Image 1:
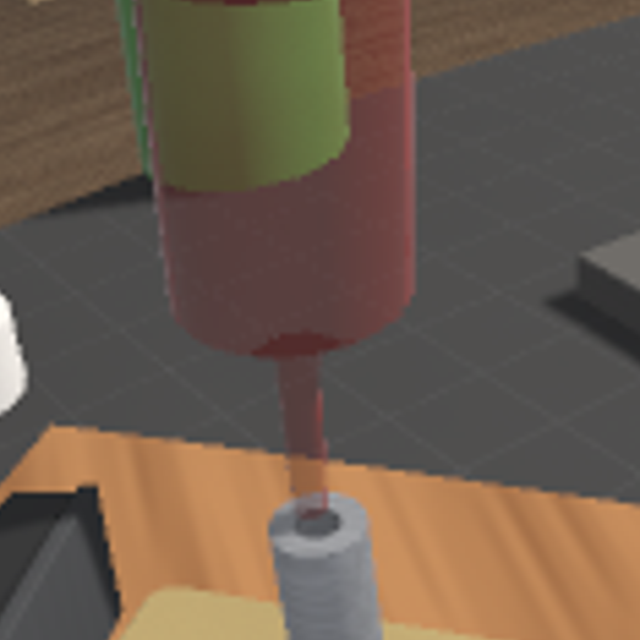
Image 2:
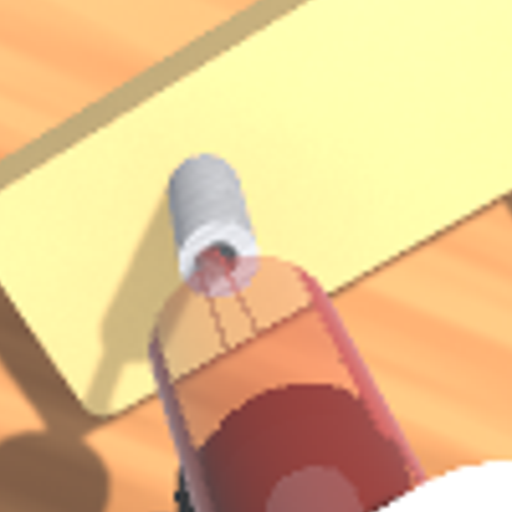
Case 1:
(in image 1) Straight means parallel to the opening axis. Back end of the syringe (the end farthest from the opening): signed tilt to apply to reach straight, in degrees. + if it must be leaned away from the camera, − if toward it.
4°
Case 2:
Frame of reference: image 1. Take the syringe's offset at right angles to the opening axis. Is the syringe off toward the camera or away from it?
away
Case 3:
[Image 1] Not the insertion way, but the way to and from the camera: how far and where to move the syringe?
1.2 mm closer to the camera
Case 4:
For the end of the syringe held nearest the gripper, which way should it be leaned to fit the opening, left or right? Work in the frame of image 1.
left
